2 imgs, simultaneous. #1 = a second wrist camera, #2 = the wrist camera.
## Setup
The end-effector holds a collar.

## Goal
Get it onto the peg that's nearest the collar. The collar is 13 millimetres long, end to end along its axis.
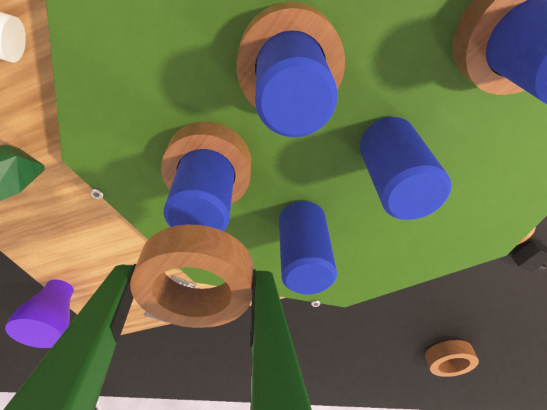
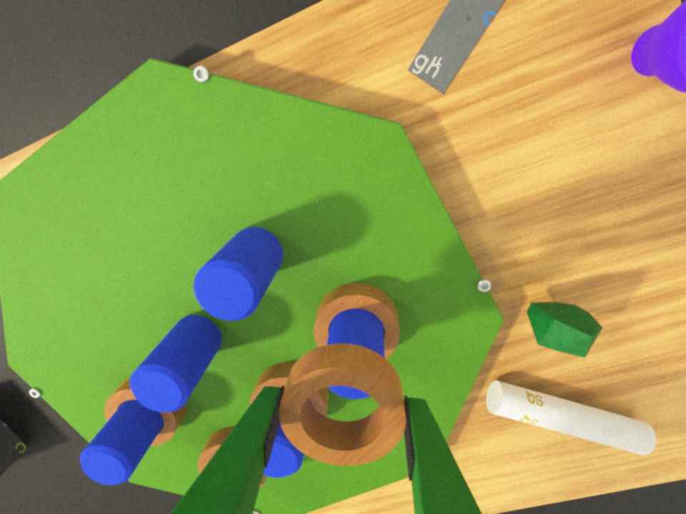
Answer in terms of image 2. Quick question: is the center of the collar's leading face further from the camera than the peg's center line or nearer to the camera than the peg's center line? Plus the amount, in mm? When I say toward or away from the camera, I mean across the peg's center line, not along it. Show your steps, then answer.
Image 2: leading end at [344, 391], peg at [353, 377]
Image 1: leading end at [197, 265], peg at [195, 219]
Let g be the gap along the axis, d the offset away from image 2's camera, and s the offset to the right in image 2
s ≈ -2.9 mm
In image 2 it looks 5.1 mm out along the axis: 0.63 g + 0.77 d + 0.01 s = 5.1
In image 1 it looks 16.1 mm out along the axis: 0.67 g - 0.73 d + 0.15 s = 16.1
Solving: g = 16.9 mm, d = -7.2 mm
Answer: nearer, 7.2 mm
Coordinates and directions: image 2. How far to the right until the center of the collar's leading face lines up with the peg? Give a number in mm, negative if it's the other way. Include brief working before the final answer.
Leading end at [344, 391], peg at [353, 377]
Gap along the axis ≈ 16.8 mm
Pushed straight on, it lands at [347, 361]
Its miss has a component of 7.5 px to the left
Scale that way ≈ 2.56 px/mm
Offset = 7.5 / 2.56 = 2.9 mm
Answer: +2.9
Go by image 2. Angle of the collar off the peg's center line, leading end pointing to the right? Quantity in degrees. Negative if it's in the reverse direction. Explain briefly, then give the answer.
Leading end at [344, 391]
10 mm back along its center line: [342, 413]
If it were straight, that would be at [342, 413]
The difference has a component of 0.1 px to the right
At about 3.1 px/mm, that's 0.1 / 3.1 = 0.0 mm
Its back end leans asin(0.0 / 10) = 0° that way
Answer: 0
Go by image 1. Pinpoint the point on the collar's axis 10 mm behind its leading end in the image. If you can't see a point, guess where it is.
[193, 287]
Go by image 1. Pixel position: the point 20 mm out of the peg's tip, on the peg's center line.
[187, 257]
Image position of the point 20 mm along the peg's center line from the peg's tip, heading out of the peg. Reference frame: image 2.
[350, 415]
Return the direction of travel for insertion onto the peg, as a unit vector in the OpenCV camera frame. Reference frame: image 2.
[0.08, -0.36, 0.93]
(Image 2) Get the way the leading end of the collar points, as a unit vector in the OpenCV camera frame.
[0.07, -0.37, 0.93]
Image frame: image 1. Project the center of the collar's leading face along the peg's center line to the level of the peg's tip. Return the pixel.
[203, 233]
